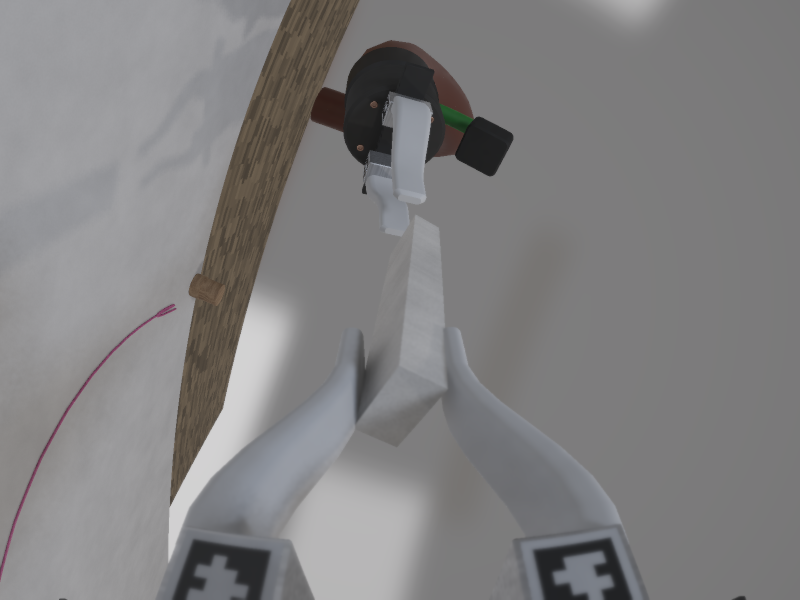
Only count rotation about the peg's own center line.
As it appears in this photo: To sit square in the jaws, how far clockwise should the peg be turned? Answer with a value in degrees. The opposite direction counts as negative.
-30

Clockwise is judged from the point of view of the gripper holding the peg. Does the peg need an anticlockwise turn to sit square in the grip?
yes
